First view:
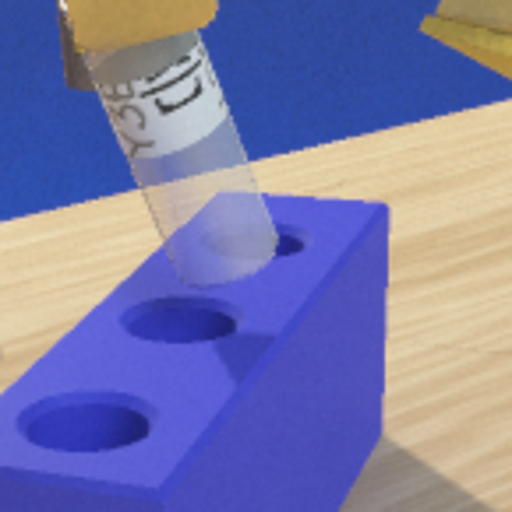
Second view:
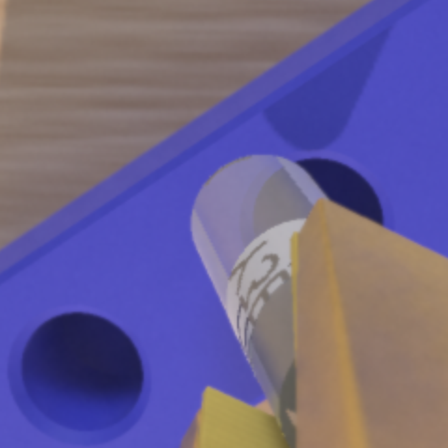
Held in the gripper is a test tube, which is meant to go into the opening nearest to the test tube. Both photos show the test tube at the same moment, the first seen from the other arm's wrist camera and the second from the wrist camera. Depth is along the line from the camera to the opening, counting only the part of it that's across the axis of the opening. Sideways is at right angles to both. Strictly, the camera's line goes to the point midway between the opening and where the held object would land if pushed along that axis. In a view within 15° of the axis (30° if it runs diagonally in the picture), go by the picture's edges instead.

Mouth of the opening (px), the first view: [182, 318]
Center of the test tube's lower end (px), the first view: [229, 261]
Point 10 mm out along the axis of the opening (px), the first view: [180, 244]
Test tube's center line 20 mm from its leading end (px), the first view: [172, 122]
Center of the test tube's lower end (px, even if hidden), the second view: [255, 215]
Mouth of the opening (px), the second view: [316, 225]
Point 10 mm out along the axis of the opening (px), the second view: [306, 253]
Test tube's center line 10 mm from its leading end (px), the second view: [278, 252]
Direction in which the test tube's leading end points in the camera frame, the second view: [-0.21, -0.25, 0.94]
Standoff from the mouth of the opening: 7.2 mm
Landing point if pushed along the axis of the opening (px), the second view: [265, 197]
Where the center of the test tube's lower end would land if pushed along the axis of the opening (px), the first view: [229, 315]
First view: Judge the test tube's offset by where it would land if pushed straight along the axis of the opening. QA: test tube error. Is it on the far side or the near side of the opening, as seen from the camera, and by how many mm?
Far side, 0.9 mm
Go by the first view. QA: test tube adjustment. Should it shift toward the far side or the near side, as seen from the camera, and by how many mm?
Near side, 0.9 mm
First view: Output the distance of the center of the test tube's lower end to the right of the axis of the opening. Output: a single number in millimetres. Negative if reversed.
6.0
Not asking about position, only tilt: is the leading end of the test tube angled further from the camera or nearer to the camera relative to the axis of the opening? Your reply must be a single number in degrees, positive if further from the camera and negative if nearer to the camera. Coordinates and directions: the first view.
8
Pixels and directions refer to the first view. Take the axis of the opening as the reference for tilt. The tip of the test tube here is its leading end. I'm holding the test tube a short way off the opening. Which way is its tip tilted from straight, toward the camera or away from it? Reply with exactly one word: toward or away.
away
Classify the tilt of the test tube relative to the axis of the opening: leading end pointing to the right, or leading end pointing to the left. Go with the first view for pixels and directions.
Right
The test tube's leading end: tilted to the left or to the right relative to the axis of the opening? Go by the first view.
Right
